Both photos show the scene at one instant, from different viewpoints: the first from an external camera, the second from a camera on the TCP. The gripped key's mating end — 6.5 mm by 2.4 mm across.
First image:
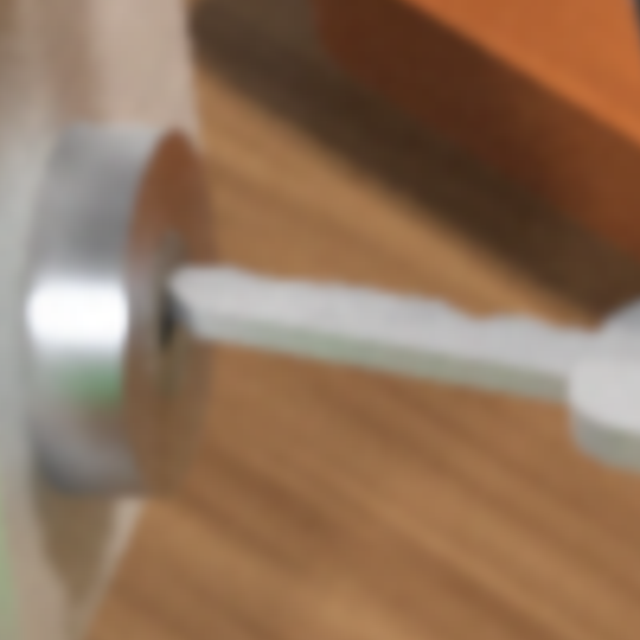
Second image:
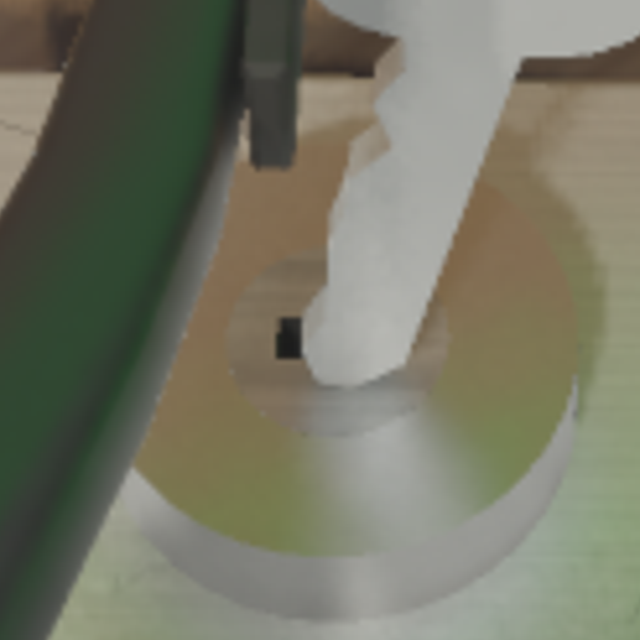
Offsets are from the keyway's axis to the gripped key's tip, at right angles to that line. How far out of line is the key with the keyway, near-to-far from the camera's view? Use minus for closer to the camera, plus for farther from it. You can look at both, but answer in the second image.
-2.2 mm

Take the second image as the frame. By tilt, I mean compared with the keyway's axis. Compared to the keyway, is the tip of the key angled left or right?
Left.
